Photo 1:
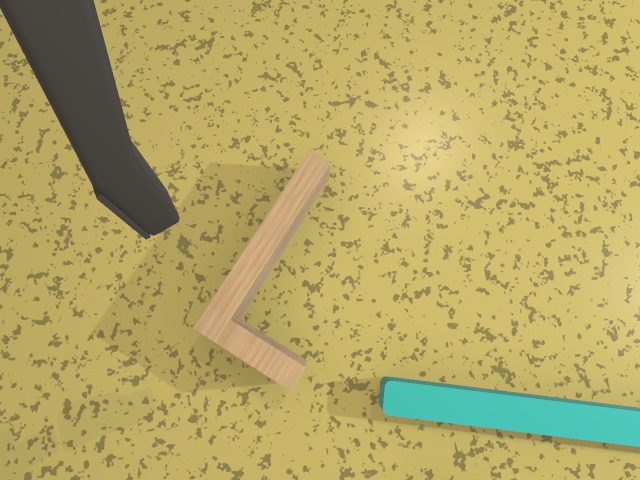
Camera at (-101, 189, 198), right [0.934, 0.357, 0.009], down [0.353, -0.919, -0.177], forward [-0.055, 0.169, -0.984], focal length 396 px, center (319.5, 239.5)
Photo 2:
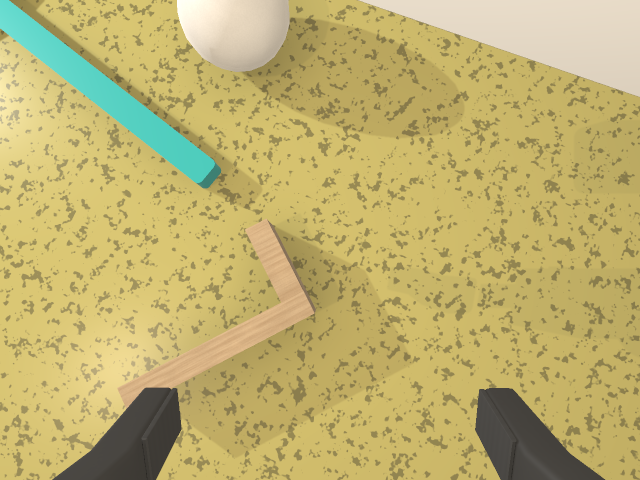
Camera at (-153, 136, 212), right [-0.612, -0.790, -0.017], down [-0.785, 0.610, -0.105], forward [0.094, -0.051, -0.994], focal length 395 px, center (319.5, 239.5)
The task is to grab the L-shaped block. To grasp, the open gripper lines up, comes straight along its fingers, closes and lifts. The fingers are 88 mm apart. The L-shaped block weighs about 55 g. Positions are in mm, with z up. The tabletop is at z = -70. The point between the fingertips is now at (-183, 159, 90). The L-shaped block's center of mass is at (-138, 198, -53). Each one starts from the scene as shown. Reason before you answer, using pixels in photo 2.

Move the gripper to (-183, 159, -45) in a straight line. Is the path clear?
Path of the gripper's tip: (327, 408) to (327, 341)
Height above the table: 160 mm to 25 mm
After 125 mm, a finger hits the L-shaped block at (238, 352).
Answer: No

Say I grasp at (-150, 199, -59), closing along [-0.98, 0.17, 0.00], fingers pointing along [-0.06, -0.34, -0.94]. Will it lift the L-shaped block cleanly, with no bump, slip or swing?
Open fingertips: (221, 277) and (280, 395)
Their height above the table: 11 mm
Way in: clear.
The fingers overlap it by 26 mm from their tips.
Width at the pads: 14 mm
Once gripped, the pads press on it head-on.
Weight: about 55 g
Center of mass: (239, 321)
The pads can hold that.
Answer: Yes

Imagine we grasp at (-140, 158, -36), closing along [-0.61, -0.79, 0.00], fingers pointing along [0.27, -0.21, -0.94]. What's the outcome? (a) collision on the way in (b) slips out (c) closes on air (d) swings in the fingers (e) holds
Open fingertips: (215, 286) and (356, 286)
Their height above the table: 34 mm
Way in: clear.
The fingers overlap it by 2 mm from their tips.
They meet a corner or a slope.
That's too steep for friction to hold.
Answer: b

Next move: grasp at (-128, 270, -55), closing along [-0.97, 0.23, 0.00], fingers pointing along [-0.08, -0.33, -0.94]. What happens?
Open fingertips: (119, 315) and (168, 440)
Their height above the table: 15 mm
Way in: clear.
The fingers overlap it by 20 mm from their tips.
Width at the pads: 14 mm
Once gripped, the pads press on it head-on.
Weight: about 55 g
Center of mass: (239, 321)
The pads can hold that.
Answer: It's held firmly, and lifts cleanly.

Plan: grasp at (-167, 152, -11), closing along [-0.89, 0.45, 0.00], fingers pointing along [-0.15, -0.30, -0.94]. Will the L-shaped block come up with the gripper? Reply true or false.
Open fingertips: (305, 241) and (335, 399)
Their height above the table: 59 mm
Way in: clear.
Between the pads: nothing. They close 67 mm to the side of it.
Answer: false

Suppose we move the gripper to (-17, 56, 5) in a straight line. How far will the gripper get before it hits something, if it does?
Path of the gripper's tip: (327, 408) to (290, 1)
Height above the table: 160 mm to 75 mm
Nothing is in the way.
Answer: All the way
